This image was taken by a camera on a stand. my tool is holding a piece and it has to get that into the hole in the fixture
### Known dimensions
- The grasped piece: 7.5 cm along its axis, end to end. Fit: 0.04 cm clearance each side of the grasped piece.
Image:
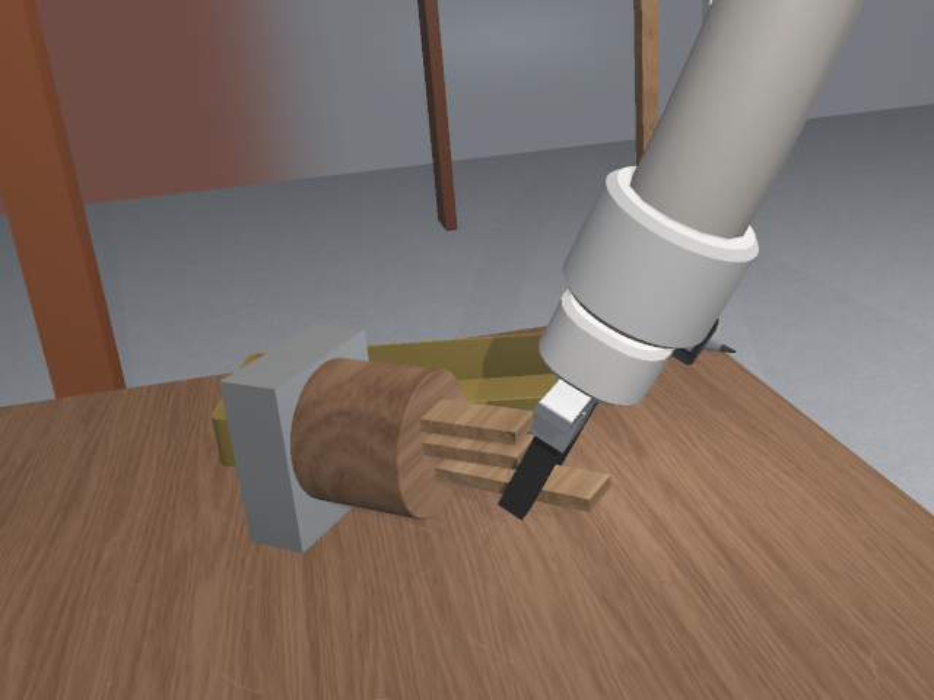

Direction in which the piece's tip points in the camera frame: [-0.85, -0.11, 0.52]
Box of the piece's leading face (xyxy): [435, 446, 461, 480]
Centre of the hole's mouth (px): [437, 460]
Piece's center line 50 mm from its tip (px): [546, 482]
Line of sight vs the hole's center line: 63°
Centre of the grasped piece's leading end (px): [448, 463]
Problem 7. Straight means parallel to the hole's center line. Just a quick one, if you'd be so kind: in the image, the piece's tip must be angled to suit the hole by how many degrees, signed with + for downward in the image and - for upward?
+2°
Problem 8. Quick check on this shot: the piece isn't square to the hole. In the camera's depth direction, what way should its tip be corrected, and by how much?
Toward the camera, 5°
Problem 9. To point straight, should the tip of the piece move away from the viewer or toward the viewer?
toward
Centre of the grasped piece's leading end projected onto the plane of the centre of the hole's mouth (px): [437, 461]
